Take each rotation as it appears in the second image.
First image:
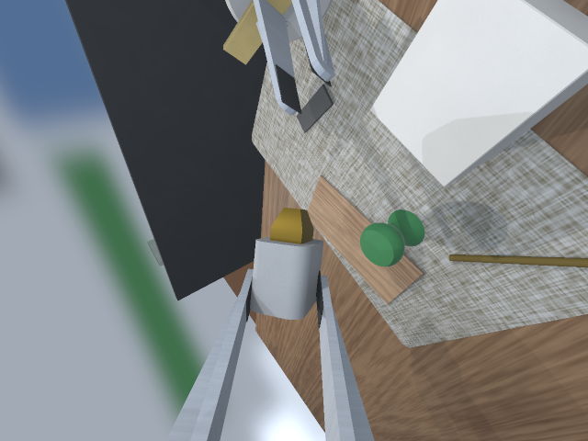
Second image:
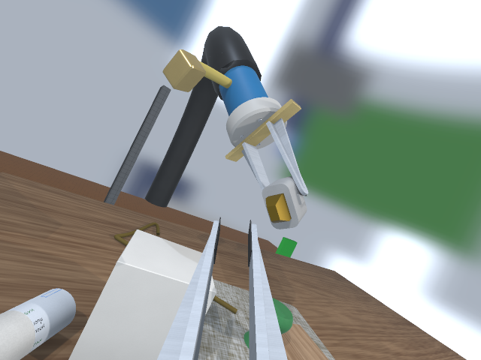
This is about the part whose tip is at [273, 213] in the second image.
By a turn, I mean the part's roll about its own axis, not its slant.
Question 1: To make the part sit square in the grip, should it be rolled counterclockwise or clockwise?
Counterclockwise
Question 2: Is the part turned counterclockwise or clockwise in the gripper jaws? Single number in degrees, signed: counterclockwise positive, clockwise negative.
-18
